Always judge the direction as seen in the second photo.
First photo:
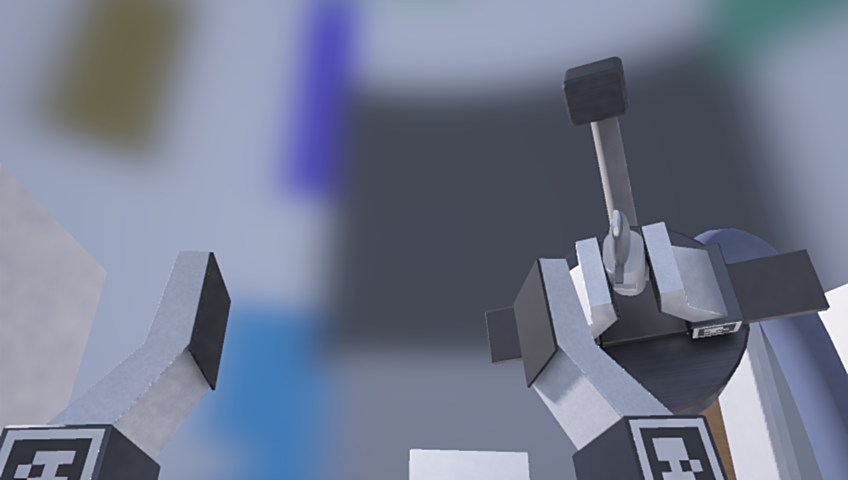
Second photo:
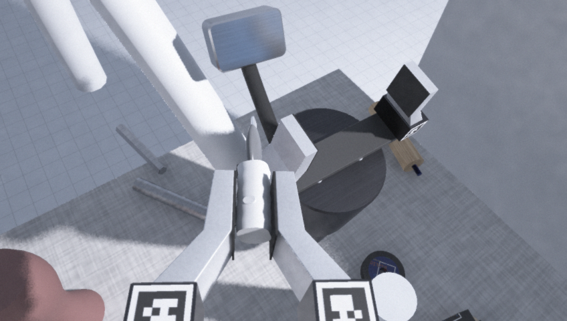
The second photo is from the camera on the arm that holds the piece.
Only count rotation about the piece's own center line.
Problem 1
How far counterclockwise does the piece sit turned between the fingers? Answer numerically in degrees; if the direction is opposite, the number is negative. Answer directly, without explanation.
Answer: 15.5
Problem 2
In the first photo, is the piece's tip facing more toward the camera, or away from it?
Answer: toward
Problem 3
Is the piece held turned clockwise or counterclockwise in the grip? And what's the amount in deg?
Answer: 15.5 degrees counterclockwise
